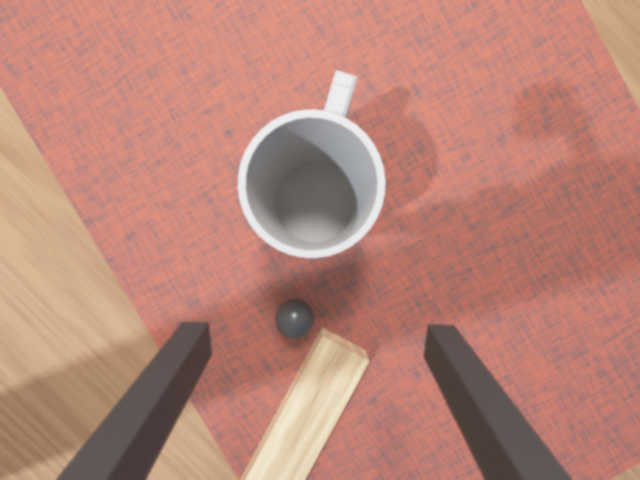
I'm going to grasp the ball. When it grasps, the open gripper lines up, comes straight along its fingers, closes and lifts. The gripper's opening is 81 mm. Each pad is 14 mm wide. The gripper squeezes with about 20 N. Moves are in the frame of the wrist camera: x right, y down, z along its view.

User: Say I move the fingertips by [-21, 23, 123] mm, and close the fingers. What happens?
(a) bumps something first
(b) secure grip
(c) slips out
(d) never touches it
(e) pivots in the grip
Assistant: b

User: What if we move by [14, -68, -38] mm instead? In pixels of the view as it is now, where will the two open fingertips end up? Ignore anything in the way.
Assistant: [211, 114] and [530, 118]

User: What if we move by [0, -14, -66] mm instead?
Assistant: [58, 385] and [571, 390]

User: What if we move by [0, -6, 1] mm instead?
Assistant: [212, 319] and [423, 322]
